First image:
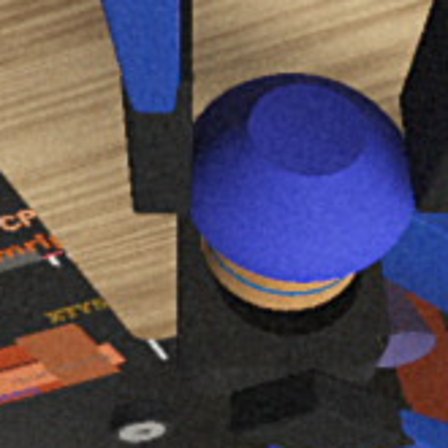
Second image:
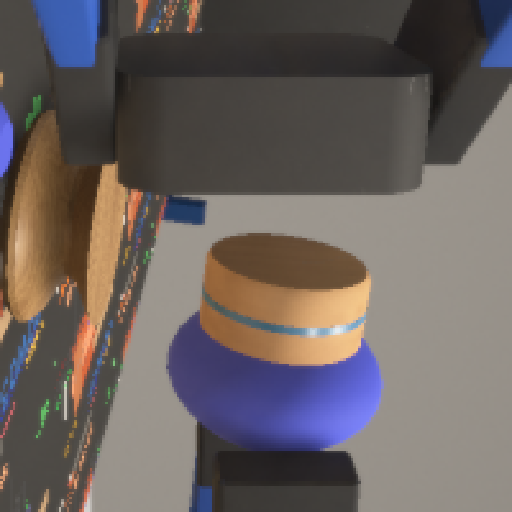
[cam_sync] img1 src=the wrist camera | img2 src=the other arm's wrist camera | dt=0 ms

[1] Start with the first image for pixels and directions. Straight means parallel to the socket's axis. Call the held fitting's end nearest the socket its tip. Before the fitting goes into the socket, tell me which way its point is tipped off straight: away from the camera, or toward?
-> Toward
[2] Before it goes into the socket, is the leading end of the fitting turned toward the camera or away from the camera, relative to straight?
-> toward
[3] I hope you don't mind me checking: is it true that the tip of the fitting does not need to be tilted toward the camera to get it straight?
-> Yes
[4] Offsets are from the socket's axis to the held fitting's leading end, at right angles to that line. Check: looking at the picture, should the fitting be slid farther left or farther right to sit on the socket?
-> Farther right
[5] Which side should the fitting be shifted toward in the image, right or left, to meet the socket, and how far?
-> Right, 2.1 mm
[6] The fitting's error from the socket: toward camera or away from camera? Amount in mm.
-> Toward camera, 5.0 mm.
